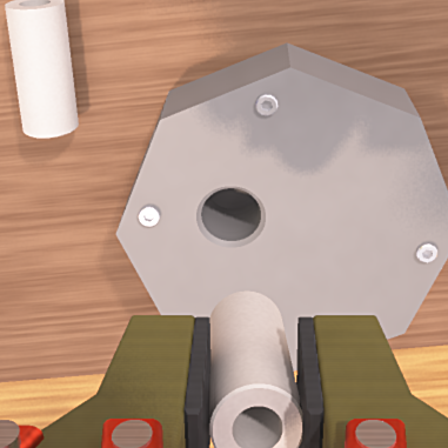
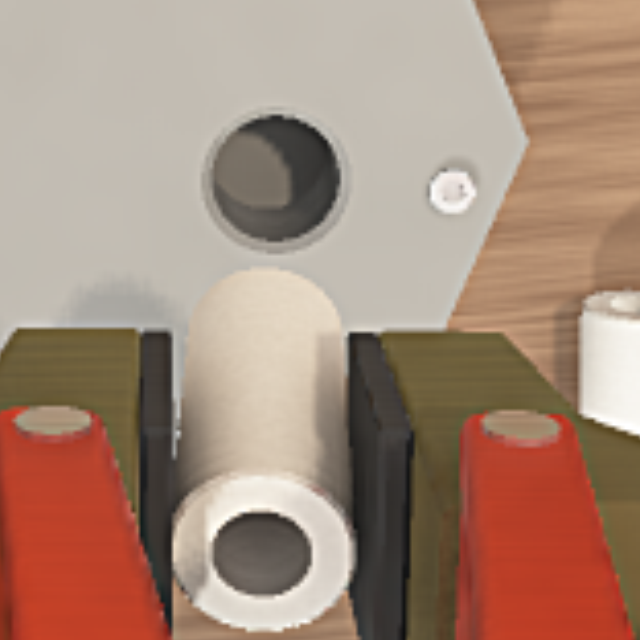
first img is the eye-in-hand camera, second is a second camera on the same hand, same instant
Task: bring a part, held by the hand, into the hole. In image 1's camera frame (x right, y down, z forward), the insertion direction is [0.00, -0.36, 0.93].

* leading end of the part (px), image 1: (245, 326)
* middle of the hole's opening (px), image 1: (231, 217)
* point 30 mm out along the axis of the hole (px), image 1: (226, 294)
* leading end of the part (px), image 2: (265, 338)
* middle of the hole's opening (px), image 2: (276, 181)
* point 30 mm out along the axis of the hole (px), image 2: (298, 253)
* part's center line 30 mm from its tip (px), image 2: (261, 552)
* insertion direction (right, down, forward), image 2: [0.01, -0.15, 0.99]
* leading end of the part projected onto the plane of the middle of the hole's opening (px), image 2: (240, 212)
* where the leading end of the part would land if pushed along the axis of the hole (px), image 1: (247, 203)
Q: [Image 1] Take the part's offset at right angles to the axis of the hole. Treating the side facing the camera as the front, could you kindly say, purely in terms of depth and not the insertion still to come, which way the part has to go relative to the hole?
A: Toward the back
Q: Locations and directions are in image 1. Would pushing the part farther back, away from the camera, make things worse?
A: No
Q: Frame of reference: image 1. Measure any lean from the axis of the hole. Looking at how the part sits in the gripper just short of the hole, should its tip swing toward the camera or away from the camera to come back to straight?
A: Its tip should swing 11° toward the camera.
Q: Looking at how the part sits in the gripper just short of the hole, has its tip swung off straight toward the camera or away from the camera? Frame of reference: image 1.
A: Its tip has swung 11° away from the camera.
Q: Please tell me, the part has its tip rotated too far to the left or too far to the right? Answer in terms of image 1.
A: Too far to the left.
